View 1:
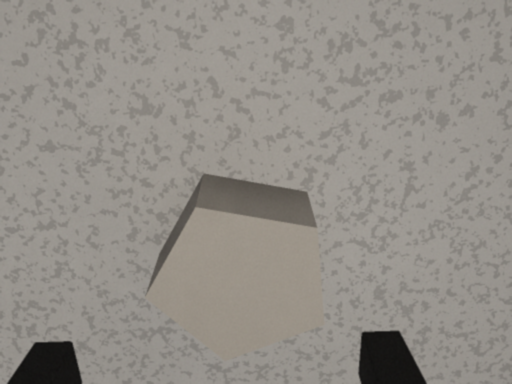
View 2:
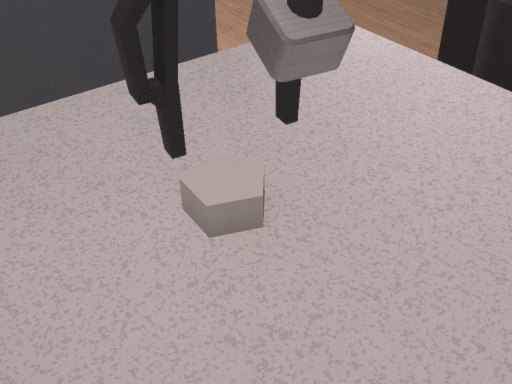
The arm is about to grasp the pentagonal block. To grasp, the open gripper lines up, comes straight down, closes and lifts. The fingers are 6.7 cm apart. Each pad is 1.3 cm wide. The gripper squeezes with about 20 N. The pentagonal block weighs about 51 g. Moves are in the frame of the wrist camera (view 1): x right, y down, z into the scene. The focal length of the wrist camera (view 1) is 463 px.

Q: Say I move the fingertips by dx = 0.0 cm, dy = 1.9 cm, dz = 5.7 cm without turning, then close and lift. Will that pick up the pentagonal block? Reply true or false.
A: false
